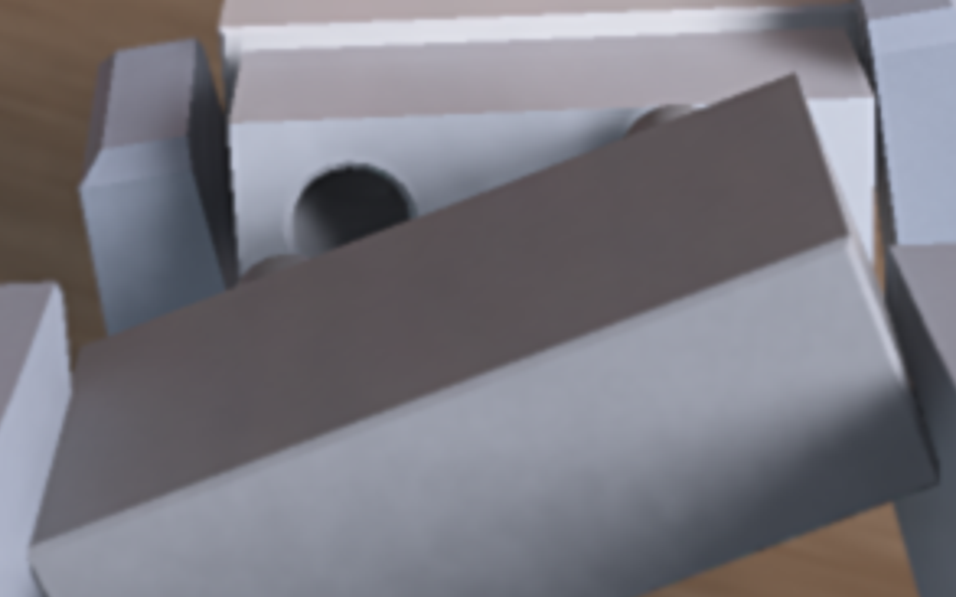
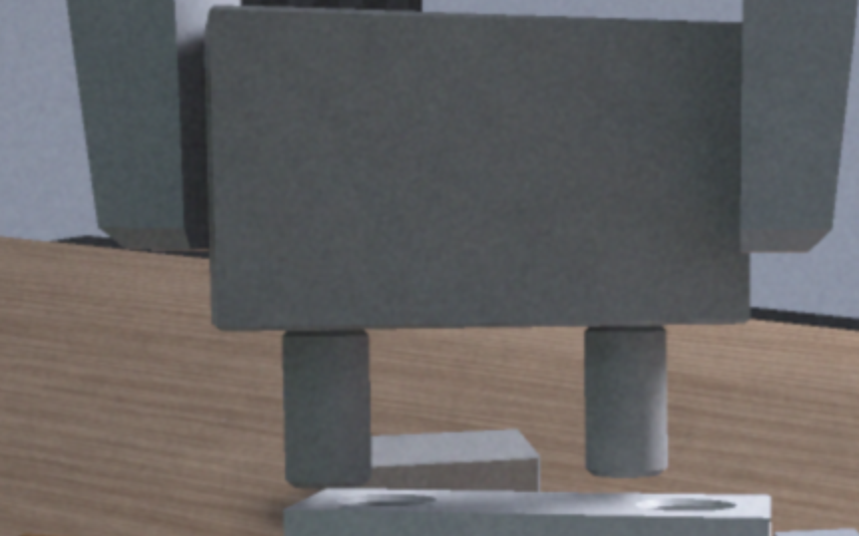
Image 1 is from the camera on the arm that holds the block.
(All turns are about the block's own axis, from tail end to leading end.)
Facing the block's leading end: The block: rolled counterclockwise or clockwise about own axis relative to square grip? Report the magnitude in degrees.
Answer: Clockwise, 20°

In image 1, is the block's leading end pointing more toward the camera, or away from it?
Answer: Away
